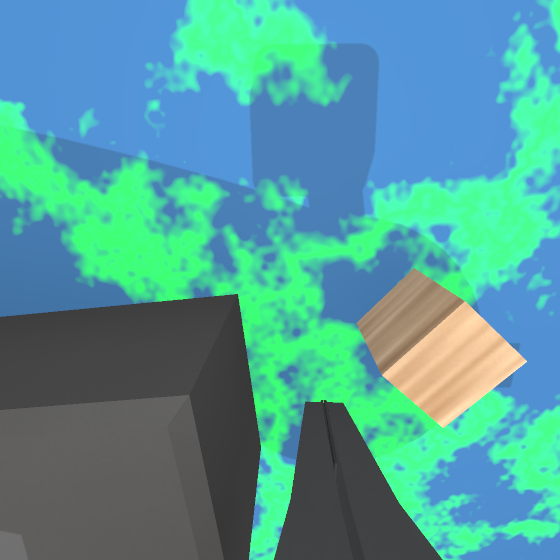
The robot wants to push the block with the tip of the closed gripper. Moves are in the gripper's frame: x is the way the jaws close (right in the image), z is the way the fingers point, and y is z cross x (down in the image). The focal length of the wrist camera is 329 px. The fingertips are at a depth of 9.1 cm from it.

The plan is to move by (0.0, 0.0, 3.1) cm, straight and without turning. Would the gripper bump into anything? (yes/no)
yes

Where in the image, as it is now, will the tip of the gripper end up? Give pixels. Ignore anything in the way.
(314, 360)

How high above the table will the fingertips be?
-1.1 cm

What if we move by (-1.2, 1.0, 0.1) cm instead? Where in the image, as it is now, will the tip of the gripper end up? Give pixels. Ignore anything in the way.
(278, 445)

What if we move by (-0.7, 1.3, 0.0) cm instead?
(296, 455)

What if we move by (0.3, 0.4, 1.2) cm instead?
(328, 401)
